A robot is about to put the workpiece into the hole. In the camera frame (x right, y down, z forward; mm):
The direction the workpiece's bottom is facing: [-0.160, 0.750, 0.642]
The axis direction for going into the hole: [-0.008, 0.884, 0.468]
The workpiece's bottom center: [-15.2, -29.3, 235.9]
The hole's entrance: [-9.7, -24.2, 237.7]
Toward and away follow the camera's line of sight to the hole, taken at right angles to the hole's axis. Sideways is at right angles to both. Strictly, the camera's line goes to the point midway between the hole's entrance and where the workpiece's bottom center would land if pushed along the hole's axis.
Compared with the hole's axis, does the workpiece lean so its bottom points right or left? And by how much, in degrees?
8° left
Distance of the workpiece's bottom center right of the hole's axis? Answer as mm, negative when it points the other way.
-5.5
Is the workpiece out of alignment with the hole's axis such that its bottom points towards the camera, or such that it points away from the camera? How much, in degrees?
13° away
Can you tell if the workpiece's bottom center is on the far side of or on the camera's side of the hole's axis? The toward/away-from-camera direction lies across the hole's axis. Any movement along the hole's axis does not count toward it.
far side
